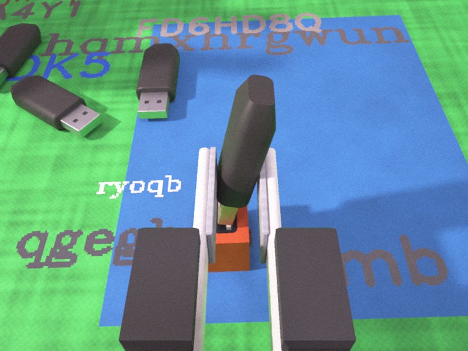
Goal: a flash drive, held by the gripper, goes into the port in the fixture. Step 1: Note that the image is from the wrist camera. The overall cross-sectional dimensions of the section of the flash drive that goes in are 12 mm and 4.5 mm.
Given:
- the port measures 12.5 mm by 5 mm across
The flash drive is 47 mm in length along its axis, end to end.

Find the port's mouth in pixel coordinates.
(225, 212)
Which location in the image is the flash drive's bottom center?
(225, 208)
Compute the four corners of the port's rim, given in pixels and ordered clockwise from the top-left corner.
(217, 196), (232, 196), (233, 229), (217, 230)
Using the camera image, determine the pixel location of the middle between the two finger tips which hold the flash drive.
(237, 163)
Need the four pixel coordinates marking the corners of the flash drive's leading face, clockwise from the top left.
(218, 192), (232, 194), (232, 226), (217, 224)
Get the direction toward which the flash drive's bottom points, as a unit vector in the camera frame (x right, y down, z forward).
[-0.20, 0.63, 0.75]
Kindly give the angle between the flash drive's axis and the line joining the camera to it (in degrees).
37
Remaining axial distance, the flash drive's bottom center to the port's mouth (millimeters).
2 mm
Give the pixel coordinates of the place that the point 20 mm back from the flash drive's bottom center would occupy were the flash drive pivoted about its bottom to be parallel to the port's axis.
(221, 167)
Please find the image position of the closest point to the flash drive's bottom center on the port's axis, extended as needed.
(224, 208)
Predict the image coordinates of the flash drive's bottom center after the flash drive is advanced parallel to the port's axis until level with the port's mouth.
(225, 212)
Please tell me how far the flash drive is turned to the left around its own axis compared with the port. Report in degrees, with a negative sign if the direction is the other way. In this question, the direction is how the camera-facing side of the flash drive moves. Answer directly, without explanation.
2
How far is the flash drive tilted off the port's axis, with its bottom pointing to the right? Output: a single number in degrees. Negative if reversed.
-13
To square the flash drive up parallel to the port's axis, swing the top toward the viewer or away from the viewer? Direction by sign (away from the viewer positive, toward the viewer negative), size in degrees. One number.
-1
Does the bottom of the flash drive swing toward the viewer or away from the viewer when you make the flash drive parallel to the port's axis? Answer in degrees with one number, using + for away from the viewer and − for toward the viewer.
1
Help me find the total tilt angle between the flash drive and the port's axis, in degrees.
13
